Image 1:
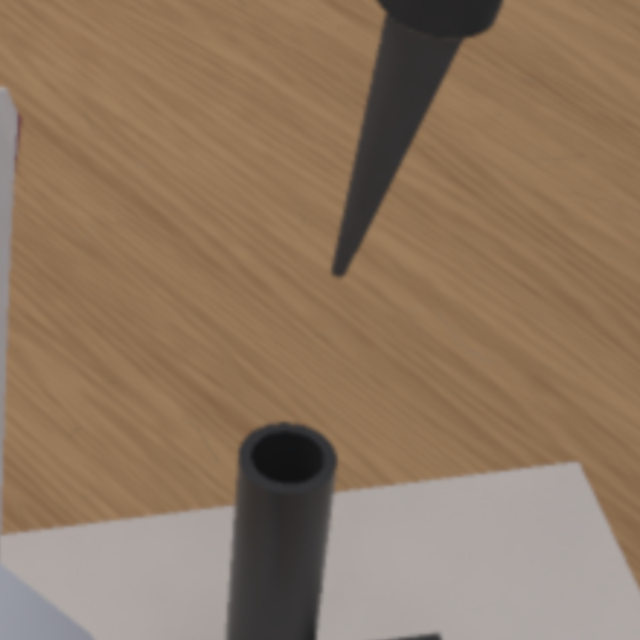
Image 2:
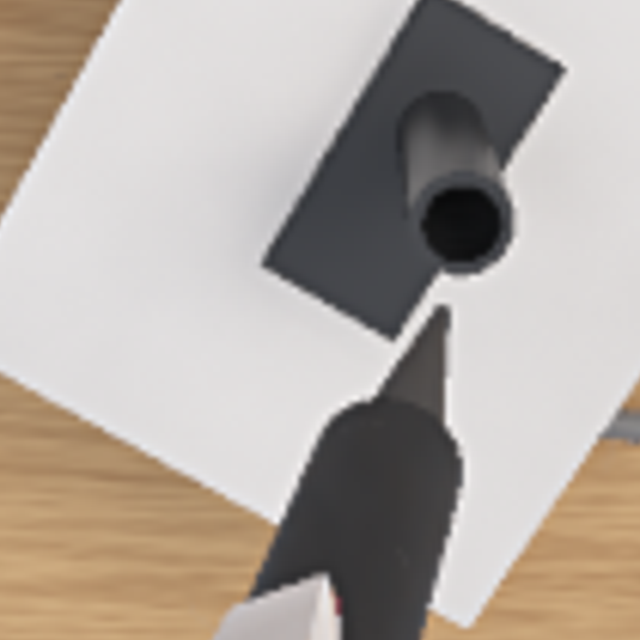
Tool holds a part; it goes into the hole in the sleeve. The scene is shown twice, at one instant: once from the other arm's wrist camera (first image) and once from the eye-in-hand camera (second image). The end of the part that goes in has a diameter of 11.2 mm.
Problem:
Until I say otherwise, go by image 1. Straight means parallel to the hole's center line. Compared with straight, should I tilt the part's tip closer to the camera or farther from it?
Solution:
Closer to the camera.
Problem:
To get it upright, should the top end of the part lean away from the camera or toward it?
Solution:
away
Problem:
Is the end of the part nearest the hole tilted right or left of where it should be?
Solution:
left
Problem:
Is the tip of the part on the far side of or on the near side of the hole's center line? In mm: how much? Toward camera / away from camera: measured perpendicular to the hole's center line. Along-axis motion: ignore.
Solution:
Near side, 1.9 mm
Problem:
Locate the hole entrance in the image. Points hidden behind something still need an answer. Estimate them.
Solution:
[287, 457]
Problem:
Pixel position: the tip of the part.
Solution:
[338, 272]
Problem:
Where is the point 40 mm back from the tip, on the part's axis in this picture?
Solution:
[413, 56]
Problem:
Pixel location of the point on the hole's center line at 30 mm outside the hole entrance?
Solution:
[301, 315]
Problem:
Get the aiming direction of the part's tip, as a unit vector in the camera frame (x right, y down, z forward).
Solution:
[-0.18, 0.67, 0.72]
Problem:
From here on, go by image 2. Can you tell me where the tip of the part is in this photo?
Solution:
[442, 312]
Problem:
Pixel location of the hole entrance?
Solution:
[461, 224]
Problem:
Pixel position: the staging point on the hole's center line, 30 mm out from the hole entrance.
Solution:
[474, 278]
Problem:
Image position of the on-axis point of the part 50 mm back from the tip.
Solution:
[387, 469]
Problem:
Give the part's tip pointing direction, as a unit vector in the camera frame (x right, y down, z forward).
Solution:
[0.16, -0.43, 0.89]
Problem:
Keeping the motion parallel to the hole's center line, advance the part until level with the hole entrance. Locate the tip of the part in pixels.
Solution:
[428, 235]
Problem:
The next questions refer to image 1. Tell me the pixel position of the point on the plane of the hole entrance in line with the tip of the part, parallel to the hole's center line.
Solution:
[316, 469]
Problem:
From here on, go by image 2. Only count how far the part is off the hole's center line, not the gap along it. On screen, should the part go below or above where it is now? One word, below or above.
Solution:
above
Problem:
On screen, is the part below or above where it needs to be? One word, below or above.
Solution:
below
